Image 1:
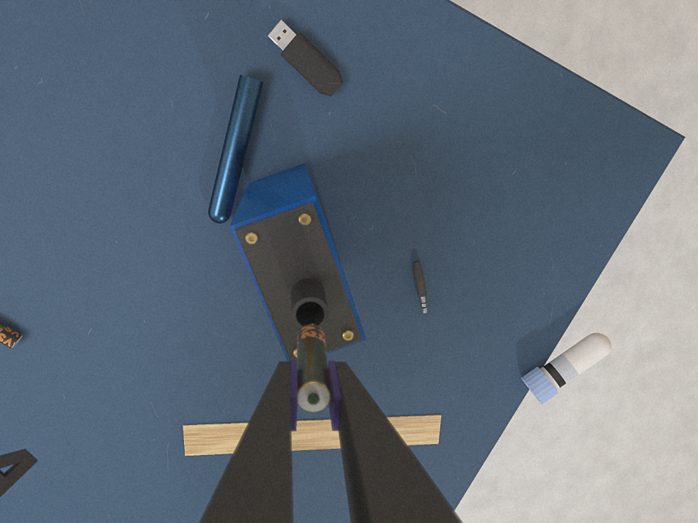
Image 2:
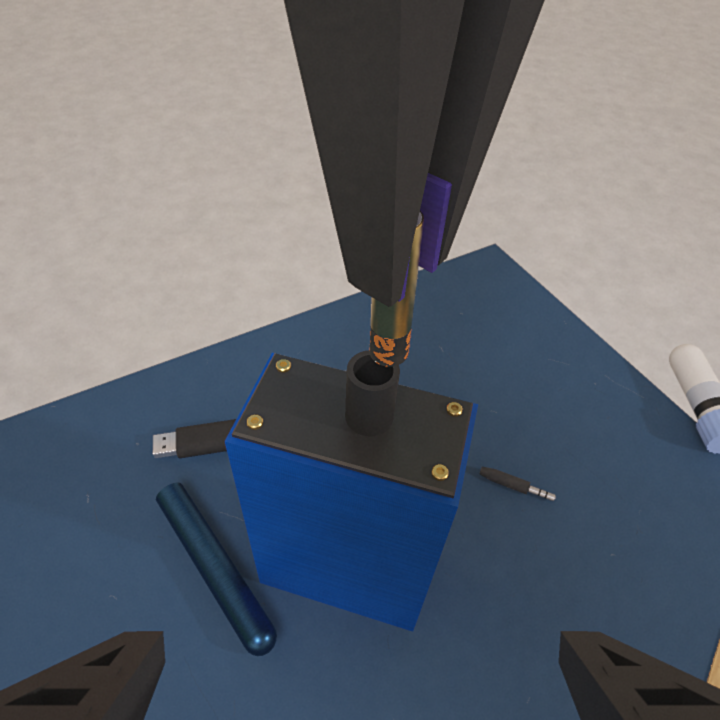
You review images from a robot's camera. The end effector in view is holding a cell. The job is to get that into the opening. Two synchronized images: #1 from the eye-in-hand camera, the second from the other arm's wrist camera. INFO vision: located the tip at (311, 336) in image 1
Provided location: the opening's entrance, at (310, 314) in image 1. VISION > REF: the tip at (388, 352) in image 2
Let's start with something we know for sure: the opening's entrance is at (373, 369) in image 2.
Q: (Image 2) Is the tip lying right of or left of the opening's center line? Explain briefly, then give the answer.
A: Tip at (388, 352), opening at (373, 369)
Gap along the axis ≈ 10.6 mm
Pushed straight in, it lands at (386, 377)
Its miss has a component of 13.4 px right
Scale that way ≈ 3.52 px/mm
Offset = 13.4 / 3.52 = 3.8 mm
So: right
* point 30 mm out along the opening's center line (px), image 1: (314, 349)
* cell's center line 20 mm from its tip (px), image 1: (312, 360)
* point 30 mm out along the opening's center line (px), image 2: (380, 291)
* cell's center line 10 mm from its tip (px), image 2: (390, 326)
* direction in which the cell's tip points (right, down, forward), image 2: [-0.01, 0.64, 0.77]
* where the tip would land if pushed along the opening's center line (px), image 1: (310, 324)
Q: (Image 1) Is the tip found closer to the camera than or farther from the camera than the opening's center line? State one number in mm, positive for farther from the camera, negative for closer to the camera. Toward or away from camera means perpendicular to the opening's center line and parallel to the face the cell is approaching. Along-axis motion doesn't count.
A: 4.4
